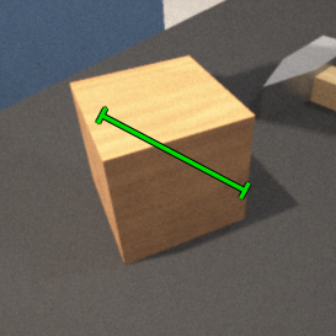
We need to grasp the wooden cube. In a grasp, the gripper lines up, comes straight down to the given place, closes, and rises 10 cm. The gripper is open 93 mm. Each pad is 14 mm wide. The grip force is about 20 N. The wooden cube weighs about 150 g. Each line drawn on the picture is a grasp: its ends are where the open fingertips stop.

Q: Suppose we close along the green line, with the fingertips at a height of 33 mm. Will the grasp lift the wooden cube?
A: Yes
